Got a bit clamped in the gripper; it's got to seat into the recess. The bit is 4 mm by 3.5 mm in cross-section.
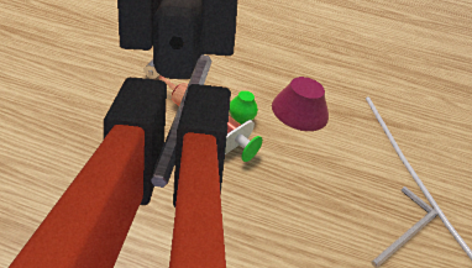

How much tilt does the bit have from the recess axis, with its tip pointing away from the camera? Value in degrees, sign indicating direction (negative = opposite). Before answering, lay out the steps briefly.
If it were straight, the bit would be seen about 26° from end-on
It's seen about 38° from end-on
Its back end leans 38 - 26 = 12° away from the camera, so its tip points towards the camera
Final answer: -12
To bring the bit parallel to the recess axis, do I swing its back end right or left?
Right
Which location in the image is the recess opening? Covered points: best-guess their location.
(176, 43)
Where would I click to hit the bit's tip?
(205, 59)
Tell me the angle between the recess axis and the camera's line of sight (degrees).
25
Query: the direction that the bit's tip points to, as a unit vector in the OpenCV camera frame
[0.21, -0.54, 0.81]
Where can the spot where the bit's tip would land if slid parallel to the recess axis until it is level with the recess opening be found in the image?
(207, 50)
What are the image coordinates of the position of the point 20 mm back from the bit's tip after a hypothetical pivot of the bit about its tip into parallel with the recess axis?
(197, 95)
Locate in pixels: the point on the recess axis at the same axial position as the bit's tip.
(173, 51)
